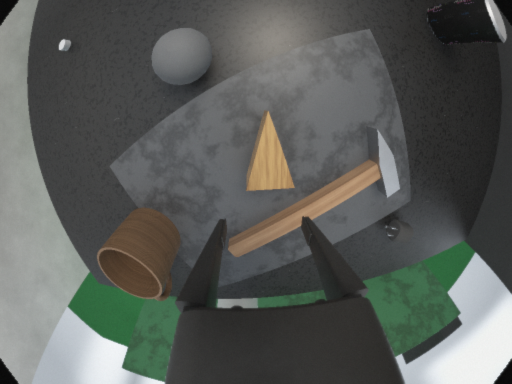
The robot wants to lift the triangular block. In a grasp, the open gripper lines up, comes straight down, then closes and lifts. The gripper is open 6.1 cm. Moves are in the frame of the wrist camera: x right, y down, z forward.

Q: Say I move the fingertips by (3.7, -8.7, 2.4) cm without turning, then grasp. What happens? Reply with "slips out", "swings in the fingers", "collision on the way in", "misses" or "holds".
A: collision on the way in

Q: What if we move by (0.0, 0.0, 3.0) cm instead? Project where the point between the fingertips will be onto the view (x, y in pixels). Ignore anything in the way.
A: (263, 218)
